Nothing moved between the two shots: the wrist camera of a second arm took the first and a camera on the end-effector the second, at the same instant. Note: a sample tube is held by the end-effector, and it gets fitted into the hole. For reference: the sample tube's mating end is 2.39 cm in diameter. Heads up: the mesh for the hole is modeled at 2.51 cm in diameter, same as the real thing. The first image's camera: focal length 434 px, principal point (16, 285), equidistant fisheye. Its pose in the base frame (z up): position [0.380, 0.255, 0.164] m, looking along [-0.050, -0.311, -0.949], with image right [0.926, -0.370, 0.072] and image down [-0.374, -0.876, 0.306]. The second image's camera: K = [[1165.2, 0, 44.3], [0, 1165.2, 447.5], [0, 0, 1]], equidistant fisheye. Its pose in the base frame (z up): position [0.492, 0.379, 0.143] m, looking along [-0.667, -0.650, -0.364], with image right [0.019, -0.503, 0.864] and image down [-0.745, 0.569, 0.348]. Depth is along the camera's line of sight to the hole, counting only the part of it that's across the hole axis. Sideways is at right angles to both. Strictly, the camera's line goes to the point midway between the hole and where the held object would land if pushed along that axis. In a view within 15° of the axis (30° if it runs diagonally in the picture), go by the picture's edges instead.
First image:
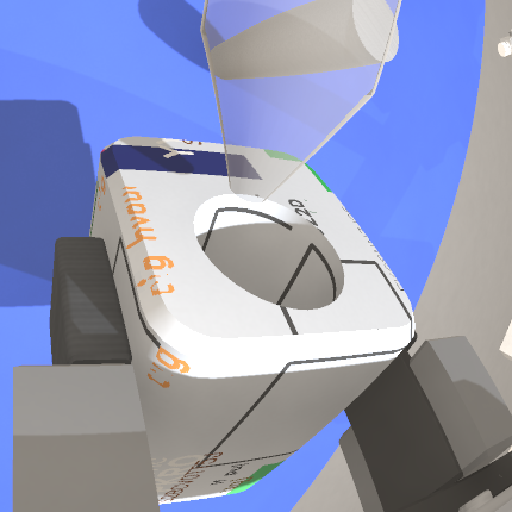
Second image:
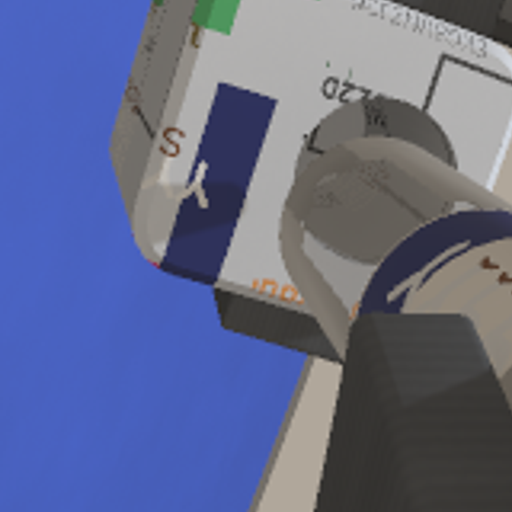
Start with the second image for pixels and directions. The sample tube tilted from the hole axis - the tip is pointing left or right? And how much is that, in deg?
right, 1°

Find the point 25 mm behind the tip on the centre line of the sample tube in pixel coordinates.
(381, 239)

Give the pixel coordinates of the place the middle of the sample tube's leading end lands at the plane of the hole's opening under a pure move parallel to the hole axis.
(327, 187)

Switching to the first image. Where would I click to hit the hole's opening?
(272, 244)

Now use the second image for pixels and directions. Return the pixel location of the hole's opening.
(377, 182)

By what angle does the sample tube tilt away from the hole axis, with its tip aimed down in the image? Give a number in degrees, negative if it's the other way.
0

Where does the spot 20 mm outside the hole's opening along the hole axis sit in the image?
(418, 215)

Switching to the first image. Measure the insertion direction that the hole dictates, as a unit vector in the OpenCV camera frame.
[0.00, 0.69, 0.72]

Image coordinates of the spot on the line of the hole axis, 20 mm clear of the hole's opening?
(323, 122)

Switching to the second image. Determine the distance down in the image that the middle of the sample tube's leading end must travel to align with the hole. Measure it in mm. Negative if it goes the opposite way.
-1.0

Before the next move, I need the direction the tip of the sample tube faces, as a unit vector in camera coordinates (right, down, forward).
[0.01, -0.42, 0.91]

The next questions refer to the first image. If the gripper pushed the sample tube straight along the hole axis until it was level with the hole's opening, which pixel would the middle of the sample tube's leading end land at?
(239, 214)

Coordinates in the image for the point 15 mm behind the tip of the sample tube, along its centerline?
(277, 99)

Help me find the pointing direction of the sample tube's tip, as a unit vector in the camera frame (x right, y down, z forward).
[0.00, 0.70, 0.72]

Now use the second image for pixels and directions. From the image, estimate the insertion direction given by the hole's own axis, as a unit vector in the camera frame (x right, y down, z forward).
[0.00, -0.42, 0.91]

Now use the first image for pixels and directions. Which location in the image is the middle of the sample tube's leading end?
(247, 191)

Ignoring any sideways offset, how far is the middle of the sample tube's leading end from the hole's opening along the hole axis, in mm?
4.4 mm

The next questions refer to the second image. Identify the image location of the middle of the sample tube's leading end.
(334, 194)
